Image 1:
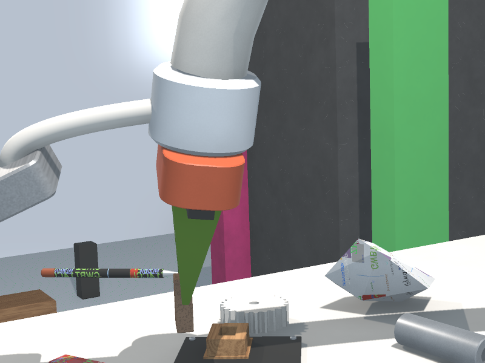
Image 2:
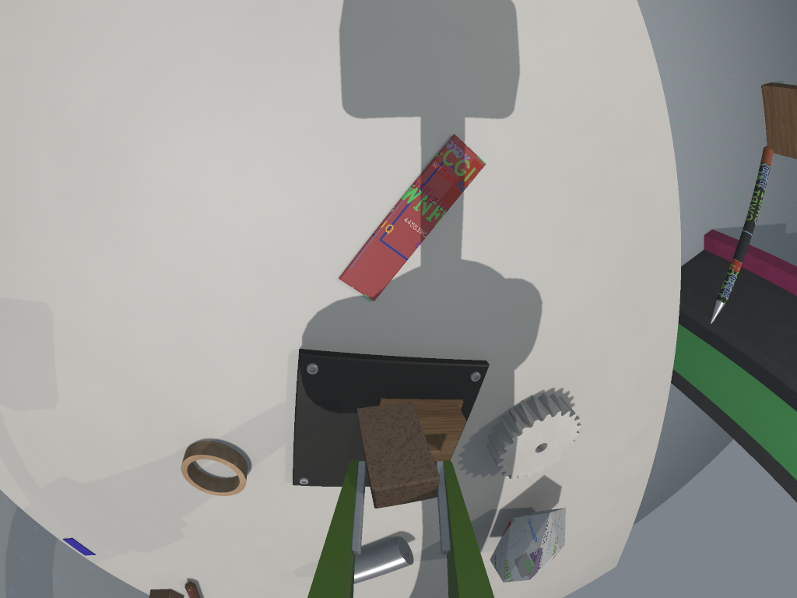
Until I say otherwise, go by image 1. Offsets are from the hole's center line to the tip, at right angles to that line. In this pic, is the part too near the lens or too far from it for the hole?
Too near
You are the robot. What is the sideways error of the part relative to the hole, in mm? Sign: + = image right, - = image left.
-27.7 mm
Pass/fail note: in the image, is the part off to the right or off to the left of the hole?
Off to the left
